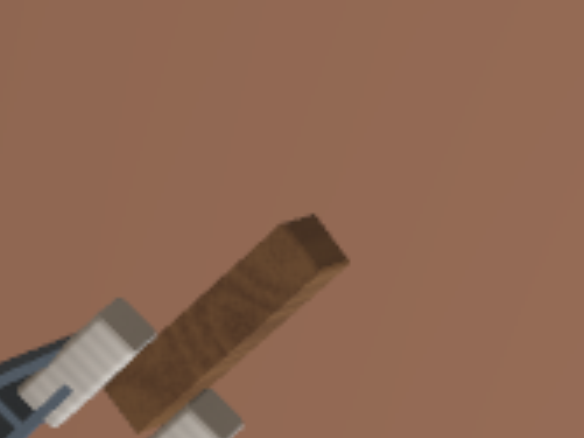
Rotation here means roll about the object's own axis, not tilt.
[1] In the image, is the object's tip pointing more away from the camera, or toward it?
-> Toward

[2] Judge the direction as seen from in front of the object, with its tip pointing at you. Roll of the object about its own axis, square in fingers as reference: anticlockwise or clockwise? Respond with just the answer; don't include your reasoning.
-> Clockwise

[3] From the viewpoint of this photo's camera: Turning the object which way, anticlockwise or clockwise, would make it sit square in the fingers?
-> Anticlockwise
